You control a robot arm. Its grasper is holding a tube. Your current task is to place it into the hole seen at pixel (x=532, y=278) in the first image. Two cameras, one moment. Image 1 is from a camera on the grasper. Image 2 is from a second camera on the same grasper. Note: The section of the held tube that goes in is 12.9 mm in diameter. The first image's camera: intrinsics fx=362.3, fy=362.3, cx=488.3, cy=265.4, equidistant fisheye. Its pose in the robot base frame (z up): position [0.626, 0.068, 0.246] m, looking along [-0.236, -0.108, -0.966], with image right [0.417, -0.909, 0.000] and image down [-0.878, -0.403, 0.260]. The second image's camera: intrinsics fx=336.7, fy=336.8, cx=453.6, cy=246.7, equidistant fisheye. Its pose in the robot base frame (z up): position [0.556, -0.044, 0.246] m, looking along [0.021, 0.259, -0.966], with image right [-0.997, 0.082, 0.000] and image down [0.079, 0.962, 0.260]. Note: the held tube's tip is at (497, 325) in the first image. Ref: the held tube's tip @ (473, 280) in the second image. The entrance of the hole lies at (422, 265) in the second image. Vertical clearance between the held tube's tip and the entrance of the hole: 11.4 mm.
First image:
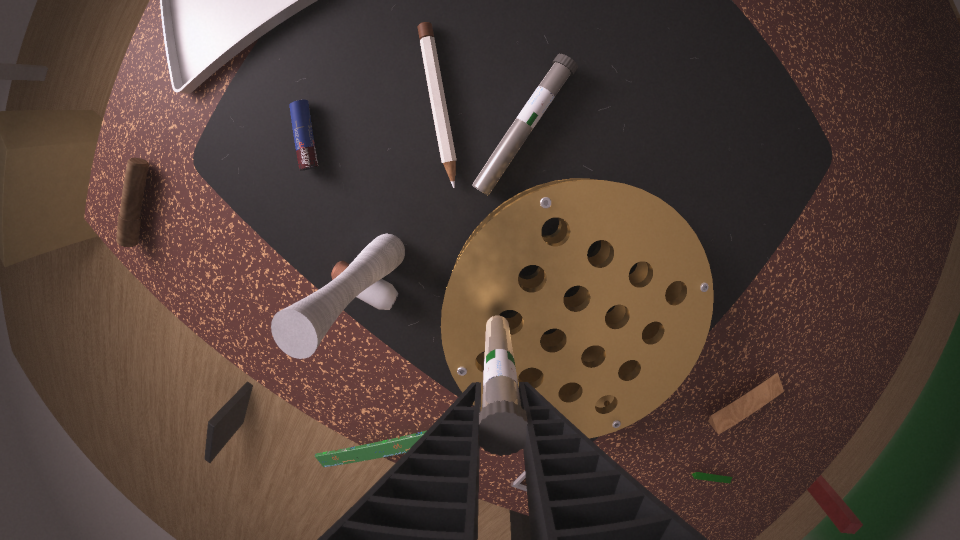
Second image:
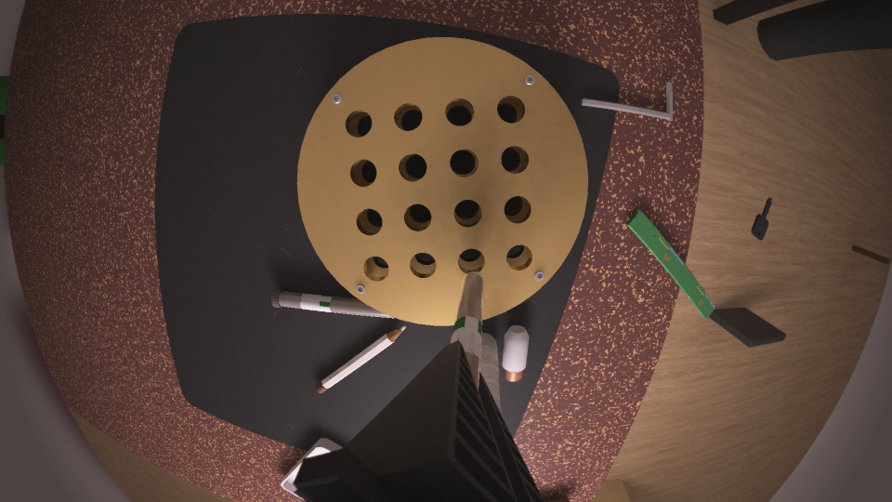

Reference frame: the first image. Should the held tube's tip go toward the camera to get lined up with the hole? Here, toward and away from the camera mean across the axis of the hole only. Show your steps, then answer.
The first image: tip at (497, 325), hole at (532, 278)
The second image: tip at (473, 280), hole at (422, 265)
Let g be the gap along the axis, d the offset away from the first image's camera, and s the offset to the right in the first image
s ≈ -24.6 mm
In the first image it looks 17.7 mm out along the axis: 0.32 g + 0.93 d + 0.18 s = 17.7
In the second image it looks 0.4 mm out along the axis: 0.32 g - 0.8 d - 0.51 s = 0.4
Solving: g = 11.6 mm, d = 19.8 mm
So: yes

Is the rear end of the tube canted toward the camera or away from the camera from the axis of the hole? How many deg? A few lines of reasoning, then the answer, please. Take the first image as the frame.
Tip at (497, 325)
50 mm back along its center line: (499, 360)
If it were straight, that would be at (499, 372)
The difference has a component of 11.7 px toward the camera
At about 1.94 px/mm, that's 11.7 / 1.94 = 6.0 mm
Its rear end leans asin(6.0 / 50) = 7° that way, so its tip points away from the camera
So: toward, 7°
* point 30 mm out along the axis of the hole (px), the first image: (539, 296)
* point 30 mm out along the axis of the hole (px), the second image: (418, 282)
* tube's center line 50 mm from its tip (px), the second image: (468, 325)
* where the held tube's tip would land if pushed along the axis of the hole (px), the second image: (472, 274)
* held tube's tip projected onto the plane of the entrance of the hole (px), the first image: (497, 318)

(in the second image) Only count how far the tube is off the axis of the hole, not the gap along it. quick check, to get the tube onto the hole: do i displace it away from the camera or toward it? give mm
toward the camera, 3.9 mm

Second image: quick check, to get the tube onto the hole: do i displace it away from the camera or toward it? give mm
toward the camera, 3.9 mm

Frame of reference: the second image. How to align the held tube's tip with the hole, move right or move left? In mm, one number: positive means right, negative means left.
-31.4

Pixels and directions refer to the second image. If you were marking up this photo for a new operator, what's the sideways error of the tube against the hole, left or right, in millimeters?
Right, 31.4 mm
